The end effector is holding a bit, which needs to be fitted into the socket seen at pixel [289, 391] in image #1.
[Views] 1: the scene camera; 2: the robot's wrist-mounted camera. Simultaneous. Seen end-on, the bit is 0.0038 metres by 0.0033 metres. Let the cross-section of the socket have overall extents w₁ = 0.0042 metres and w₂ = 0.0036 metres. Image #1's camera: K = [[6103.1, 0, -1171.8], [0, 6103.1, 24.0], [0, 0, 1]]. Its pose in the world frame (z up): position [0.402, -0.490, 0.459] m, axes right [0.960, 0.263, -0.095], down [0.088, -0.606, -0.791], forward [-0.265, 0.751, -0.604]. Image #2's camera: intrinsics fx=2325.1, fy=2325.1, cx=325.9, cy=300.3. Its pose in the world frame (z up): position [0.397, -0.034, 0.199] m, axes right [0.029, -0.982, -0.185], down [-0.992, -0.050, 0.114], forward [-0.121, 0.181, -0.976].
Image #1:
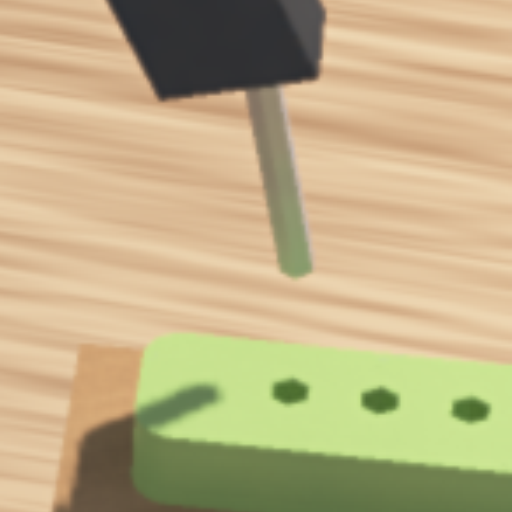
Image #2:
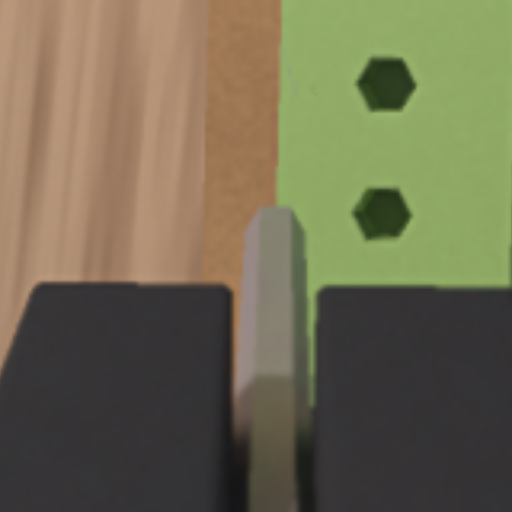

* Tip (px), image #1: (297, 266)
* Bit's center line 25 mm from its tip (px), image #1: (267, 106)
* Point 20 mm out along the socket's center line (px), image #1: (299, 239)
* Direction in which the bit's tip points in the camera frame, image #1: [0.29, 0.65, 0.70]
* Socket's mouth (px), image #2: (382, 215)
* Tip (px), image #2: (275, 230)
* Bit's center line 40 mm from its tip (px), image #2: (273, 433)
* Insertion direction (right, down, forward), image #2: [0.19, -0.11, 0.98]
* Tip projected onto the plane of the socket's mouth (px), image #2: (312, 215)
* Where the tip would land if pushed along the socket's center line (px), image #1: (291, 359)
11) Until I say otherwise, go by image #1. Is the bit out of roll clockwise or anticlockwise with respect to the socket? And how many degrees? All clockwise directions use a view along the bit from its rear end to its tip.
0.0°
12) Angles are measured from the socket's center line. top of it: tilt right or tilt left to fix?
right
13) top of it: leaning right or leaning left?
left
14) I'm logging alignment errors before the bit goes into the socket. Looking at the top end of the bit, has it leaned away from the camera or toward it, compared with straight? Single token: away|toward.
toward
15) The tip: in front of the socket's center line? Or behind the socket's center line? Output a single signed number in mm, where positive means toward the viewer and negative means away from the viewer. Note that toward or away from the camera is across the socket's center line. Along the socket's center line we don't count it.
-5
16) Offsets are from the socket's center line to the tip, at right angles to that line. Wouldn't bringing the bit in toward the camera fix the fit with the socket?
Yes
